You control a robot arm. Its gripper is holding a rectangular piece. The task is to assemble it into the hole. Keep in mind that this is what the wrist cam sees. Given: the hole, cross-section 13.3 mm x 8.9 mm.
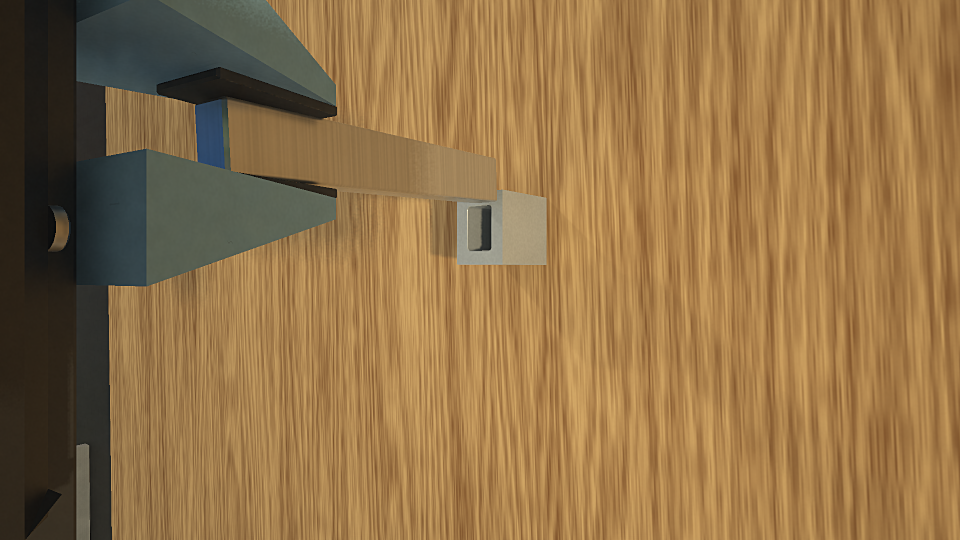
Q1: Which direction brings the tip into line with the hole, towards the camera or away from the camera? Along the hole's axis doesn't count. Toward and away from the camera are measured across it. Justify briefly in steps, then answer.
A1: Tip at (485, 181), hole at (479, 228)
Gap along the axis ≈ 2.1 mm
Pushed straight in, it lands at (489, 181)
Its miss has a component of 3.9 px towards the camera
Scale that way ≈ 2.69 px/mm
Offset = 3.9 / 2.69 = 1.4 mm
So: Away

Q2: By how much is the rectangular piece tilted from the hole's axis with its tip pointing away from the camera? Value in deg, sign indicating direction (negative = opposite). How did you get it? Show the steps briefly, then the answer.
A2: Tip at (485, 181)
50 mm back along its center line: (367, 162)
If it were straight, that would be at (346, 153)
The difference has a component of 20.2 px towards the camera
At about 3.0 px/mm, that's 20.2 / 3.0 = 6.7 mm
Its tail end leans asin(6.7 / 50) = 8° that way, so its tip points away from the camera
So: 8

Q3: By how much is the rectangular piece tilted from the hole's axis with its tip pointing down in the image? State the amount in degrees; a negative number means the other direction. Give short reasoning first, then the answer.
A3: Tip at (485, 181)
50 mm back along its center line: (367, 162)
If it were straight, that would be at (346, 153)
The difference has a component of 7.2 px down in the image
At about 4.69 px/mm, that's 7.2 / 4.69 = 1.5 mm
Its tail end leans asin(1.5 / 50) = 2° that way, so its tip points up in the image
So: -2
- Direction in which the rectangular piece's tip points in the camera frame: [0.51, -0.05, 0.86]
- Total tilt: 8°
